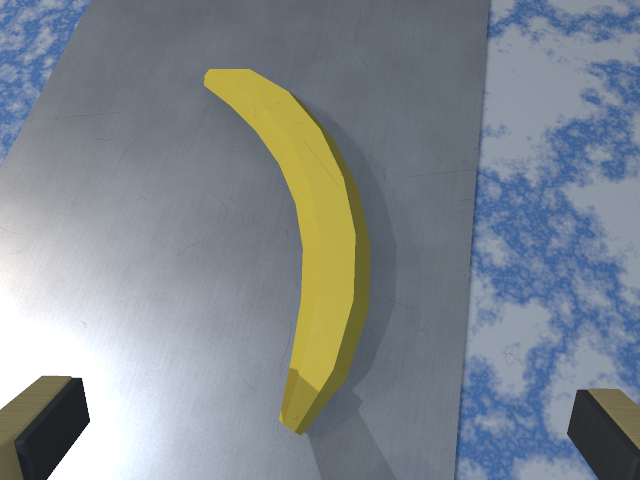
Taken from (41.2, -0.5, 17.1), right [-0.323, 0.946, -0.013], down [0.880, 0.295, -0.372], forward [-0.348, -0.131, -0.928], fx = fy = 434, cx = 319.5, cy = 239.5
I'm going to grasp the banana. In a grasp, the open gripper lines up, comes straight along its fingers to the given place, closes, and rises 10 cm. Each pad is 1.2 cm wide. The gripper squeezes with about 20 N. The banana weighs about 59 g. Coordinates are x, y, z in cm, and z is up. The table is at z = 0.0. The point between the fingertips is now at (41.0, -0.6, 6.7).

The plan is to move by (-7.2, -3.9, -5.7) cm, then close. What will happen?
It's held firmly, and lifts cleanly.
